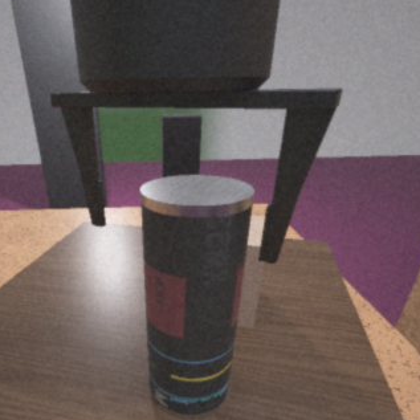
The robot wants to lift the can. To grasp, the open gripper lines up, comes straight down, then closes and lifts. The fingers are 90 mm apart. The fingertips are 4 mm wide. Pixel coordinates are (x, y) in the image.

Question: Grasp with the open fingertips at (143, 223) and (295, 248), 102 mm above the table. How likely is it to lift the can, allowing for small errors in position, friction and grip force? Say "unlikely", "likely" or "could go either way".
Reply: unlikely
